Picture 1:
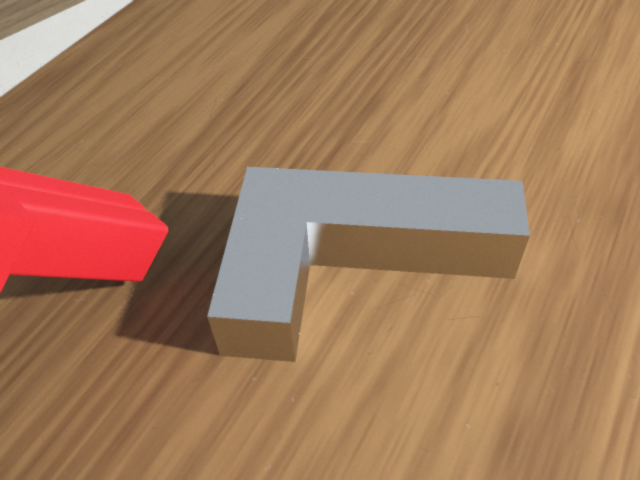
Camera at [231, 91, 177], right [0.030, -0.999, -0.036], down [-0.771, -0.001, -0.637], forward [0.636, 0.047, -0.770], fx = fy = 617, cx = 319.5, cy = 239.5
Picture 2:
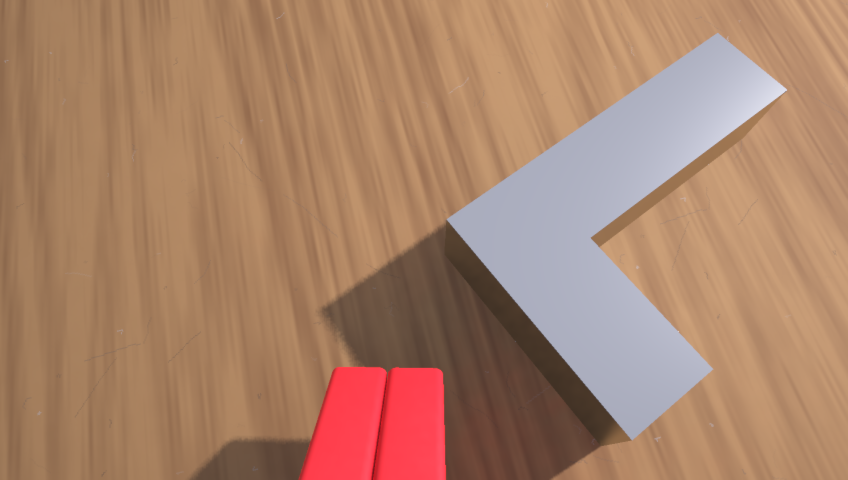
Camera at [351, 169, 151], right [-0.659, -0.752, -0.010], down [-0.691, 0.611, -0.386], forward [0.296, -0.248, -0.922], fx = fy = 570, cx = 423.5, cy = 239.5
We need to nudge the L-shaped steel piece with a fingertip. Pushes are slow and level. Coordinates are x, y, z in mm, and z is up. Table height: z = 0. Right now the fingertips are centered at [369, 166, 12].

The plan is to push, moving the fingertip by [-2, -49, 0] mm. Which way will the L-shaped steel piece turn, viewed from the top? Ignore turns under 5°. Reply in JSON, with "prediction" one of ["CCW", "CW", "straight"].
{"prediction": "straight"}
